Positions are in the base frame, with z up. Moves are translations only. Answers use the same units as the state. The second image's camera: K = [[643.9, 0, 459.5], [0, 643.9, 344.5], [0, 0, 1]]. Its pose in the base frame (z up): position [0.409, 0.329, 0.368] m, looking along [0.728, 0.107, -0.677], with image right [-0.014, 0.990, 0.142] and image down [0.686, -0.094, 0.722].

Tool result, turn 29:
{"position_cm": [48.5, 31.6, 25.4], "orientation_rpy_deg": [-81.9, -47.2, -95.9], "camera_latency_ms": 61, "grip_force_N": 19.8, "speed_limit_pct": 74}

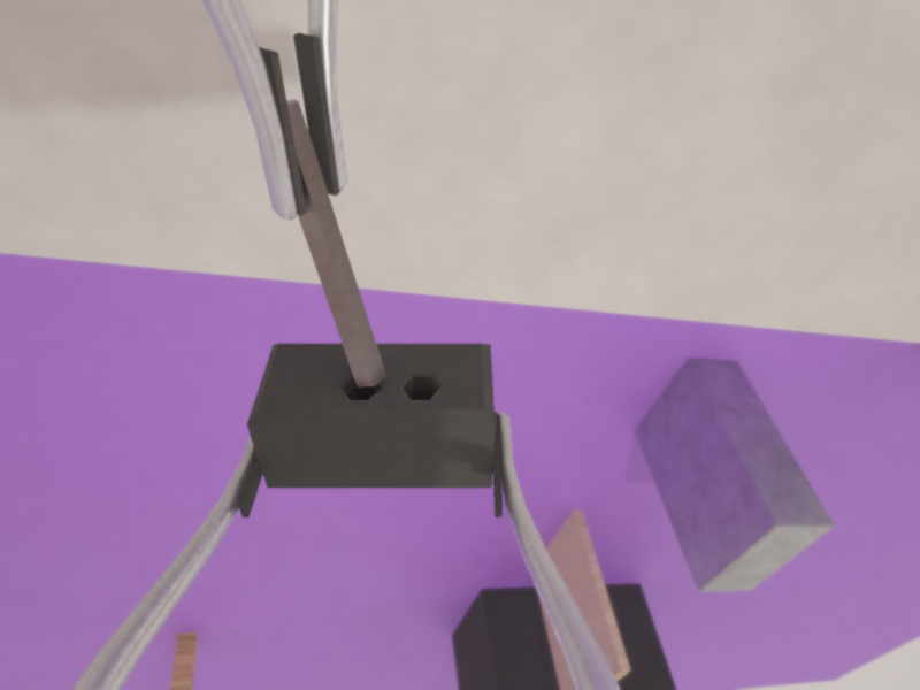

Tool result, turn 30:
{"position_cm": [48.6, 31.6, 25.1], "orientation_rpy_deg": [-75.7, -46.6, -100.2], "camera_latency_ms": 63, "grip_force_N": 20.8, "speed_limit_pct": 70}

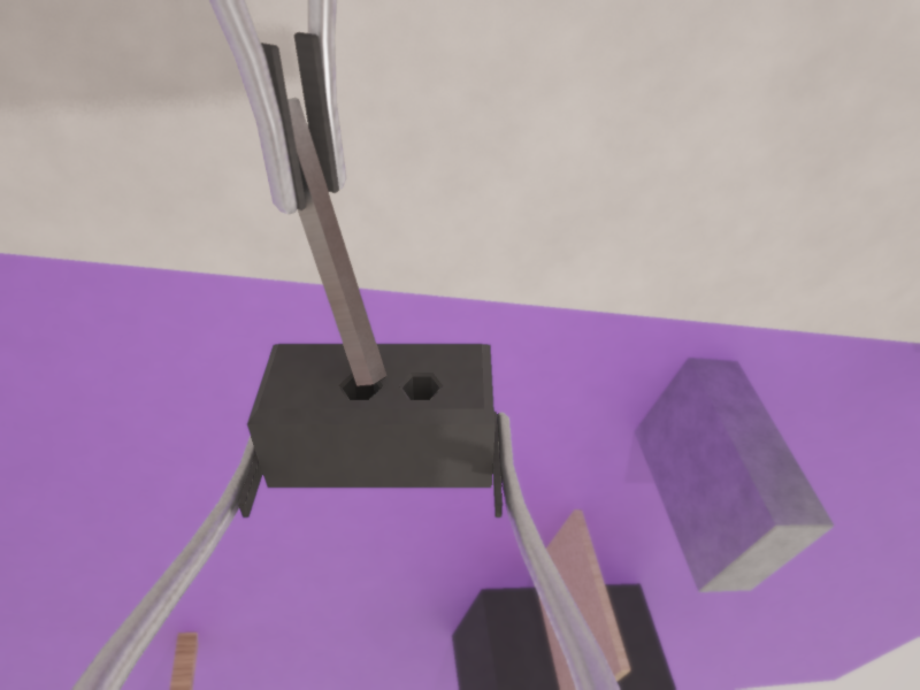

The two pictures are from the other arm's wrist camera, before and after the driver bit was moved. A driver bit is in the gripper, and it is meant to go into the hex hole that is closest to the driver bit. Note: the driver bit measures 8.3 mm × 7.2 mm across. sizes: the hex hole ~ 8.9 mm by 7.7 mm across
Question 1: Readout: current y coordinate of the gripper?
31.6
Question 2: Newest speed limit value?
70%
